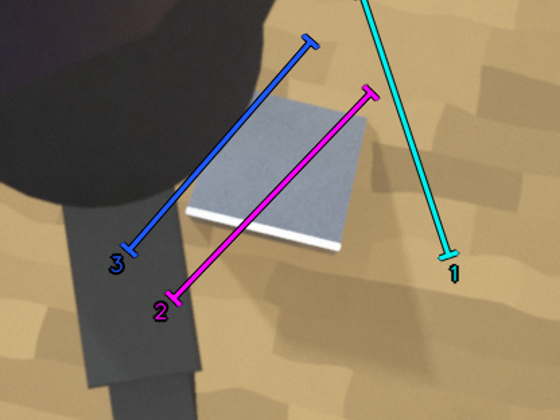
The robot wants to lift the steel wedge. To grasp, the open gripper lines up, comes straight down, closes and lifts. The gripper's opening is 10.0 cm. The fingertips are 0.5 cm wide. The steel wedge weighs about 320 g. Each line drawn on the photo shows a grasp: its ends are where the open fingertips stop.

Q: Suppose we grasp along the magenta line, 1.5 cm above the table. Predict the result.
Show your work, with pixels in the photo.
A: Open fingertips: (173, 298) and (370, 92)
Way in: clear.
The fingers overlap it by 1.2 cm from their tips.
They meet a corner or a slope.
That's too steep for friction to hold.
Answer: It slips out of the fingers as they lift.
